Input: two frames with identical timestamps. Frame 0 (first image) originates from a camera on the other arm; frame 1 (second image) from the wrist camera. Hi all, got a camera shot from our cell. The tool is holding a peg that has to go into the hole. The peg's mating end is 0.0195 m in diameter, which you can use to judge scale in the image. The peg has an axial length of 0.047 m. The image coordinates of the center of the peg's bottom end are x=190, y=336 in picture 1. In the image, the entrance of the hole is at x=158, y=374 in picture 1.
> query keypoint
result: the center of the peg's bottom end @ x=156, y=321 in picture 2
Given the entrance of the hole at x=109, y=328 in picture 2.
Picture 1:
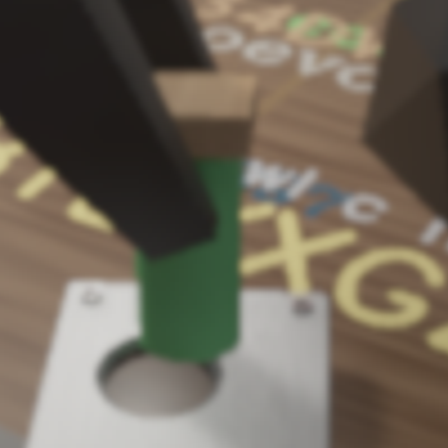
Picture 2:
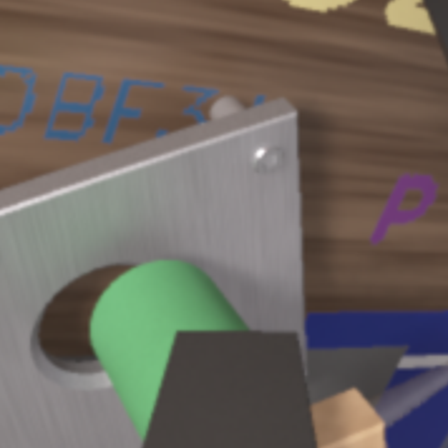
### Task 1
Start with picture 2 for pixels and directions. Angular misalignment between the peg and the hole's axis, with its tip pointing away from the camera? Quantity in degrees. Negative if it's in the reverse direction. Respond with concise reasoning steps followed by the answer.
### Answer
Tip at x=156, y=321
10 mm back along its center line: x=181, y=358
If it were straight, that would be at x=185, y=367
The difference has a component of 8.7 px closer to the camera
At about 4.82 px/mm, that's 8.7 / 4.82 = 1.8 mm
Its back end leans asin(1.8 / 10) = 10° that way, so its tip points farther from the camera
=> 10

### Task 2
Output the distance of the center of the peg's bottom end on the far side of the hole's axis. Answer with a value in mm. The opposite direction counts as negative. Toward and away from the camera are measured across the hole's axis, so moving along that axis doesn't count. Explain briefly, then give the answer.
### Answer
Picture 2: tip at x=156, y=321, hole at x=109, y=328
Picture 1: tip at x=190, y=336, hole at x=158, y=374
Let g be the gap along the axis, d the offset away from picture 2's camera, and s the offset to the right in picture 2
s ≈ 6.5 mm
In picture 2 it looks 2.3 mm out along the axis: 0.72 g + 0.69 d - 0.02 s = 2.3
In picture 1 it looks 6.8 mm out along the axis: 0.74 g - 0.67 d + 0.07 s = 6.8
Solving: g = 6.0 mm, d = -2.8 mm
=> -2.8
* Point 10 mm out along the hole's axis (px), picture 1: x=157, y=333
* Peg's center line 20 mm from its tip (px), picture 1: x=188, y=238
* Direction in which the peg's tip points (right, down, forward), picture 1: [-0.07, 0.86, 0.51]
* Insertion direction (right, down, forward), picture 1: [-0.11, 0.75, 0.65]
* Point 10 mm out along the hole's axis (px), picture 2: x=134, y=373
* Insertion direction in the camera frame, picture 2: [-0.45, -0.59, 0.67]
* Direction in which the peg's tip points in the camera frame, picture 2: [-0.41, -0.46, 0.79]
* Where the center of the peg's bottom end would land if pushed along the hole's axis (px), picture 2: x=141, y=295
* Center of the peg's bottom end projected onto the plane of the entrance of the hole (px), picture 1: x=190, y=360

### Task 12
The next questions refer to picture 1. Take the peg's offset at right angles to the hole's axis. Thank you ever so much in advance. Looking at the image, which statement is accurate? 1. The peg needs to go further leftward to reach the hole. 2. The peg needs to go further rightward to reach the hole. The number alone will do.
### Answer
1

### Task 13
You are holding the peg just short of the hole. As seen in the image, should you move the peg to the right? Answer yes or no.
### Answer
No
